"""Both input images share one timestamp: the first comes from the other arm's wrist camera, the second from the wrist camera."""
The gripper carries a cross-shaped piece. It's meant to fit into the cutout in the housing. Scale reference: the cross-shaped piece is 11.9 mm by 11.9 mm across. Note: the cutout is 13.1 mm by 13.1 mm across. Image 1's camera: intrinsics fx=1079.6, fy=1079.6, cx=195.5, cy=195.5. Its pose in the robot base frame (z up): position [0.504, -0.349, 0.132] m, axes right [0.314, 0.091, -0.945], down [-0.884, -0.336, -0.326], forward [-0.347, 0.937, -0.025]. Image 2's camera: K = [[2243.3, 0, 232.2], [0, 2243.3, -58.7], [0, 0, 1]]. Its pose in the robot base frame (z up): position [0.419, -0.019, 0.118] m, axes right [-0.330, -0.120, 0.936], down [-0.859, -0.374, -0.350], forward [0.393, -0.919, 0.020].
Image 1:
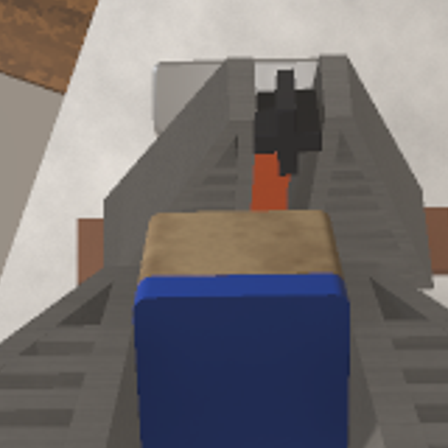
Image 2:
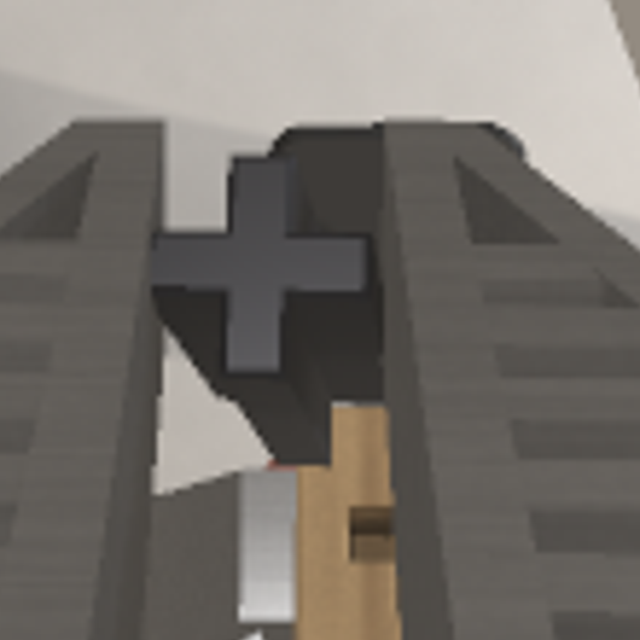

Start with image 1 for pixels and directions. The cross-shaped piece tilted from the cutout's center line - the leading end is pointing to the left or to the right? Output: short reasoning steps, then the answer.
Leading end at (287, 143)
30 mm back along its center line: (286, 104)
If it were straight, that would be at (280, 96)
The difference has a component of 6.0 px to the right
At about 5.02 px/mm, that's 6.0 / 5.02 = 1.2 mm
Its back end leans asin(1.2 / 30) = 2° that way, so its leading end points to the left
Final answer: left
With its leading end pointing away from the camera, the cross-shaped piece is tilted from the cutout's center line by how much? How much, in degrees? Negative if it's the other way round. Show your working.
Leading end at (287, 143)
30 mm back along its center line: (286, 104)
If it were straight, that would be at (280, 96)
The difference has a component of 8.2 px further from the camera
At about 4.82 px/mm, that's 8.2 / 4.82 = 1.7 mm
Its back end leans asin(1.7 / 30) = 3° that way, so its leading end points nearer to the camera
Final answer: -3
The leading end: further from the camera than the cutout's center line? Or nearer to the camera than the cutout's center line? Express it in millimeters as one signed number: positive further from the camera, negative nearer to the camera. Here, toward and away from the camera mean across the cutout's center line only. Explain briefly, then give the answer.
Leading end at (287, 143), cutout at (240, 292)
Gap along the axis ≈ 54.2 mm
Pushed straight in, it lands at (308, 276)
Its miss has a component of 10.3 px nearer to the camera
Scale that way ≈ 7.1 px/mm
Offset = 10.3 / 7.1 = 1.5 mm
Final answer: -1.5
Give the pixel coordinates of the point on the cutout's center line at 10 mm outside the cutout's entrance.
(240, 260)
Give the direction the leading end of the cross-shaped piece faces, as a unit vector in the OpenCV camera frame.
[-0.08, 0.31, -0.95]
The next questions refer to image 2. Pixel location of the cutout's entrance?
(422, 533)
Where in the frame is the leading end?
(307, 376)
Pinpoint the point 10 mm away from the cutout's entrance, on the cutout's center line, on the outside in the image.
(424, 515)
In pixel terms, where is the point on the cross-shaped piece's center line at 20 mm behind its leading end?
(282, 320)
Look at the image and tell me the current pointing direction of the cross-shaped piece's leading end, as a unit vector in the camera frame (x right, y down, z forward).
[0.10, 0.35, 0.93]
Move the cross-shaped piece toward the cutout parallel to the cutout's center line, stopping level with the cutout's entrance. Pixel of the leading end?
(325, 509)
